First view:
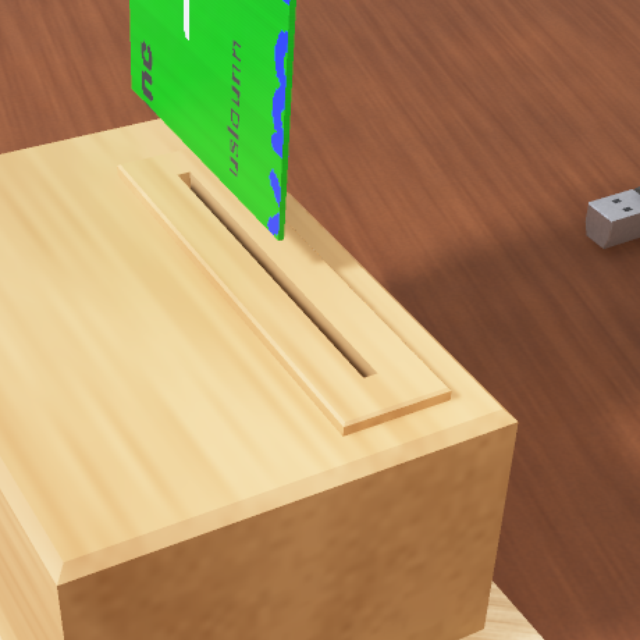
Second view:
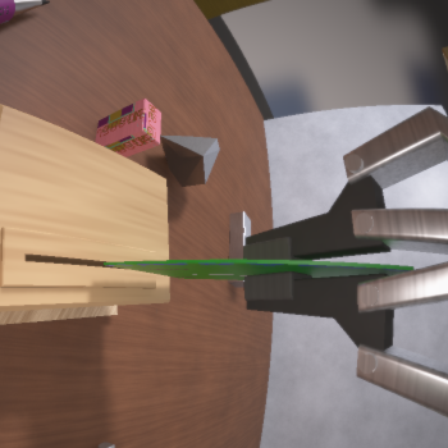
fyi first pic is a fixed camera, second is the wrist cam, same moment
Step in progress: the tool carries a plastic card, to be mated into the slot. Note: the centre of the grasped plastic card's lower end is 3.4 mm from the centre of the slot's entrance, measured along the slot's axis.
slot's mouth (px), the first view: (269, 265)
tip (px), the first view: (201, 158)
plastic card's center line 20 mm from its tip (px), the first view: (202, 25)
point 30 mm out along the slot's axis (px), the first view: (271, 62)
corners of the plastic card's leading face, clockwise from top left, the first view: (134, 92), (139, 92), (279, 236), (273, 237)
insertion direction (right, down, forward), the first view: [-0.05, 0.73, 0.68]
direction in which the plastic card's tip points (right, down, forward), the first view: [-0.08, 0.78, 0.62]
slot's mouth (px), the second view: (97, 263)
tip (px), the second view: (149, 271)
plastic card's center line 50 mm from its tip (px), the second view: (280, 273)
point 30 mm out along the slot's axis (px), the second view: (174, 253)
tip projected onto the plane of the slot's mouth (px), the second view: (142, 272)
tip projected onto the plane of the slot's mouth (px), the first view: (201, 179)
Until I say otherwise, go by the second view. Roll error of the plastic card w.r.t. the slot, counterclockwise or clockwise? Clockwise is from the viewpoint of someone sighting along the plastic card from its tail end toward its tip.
clockwise
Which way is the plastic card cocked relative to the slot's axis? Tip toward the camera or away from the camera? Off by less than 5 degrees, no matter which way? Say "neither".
neither
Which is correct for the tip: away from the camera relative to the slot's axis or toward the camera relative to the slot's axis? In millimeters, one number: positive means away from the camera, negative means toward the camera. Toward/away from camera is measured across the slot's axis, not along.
24.4
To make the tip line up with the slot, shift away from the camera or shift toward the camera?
toward
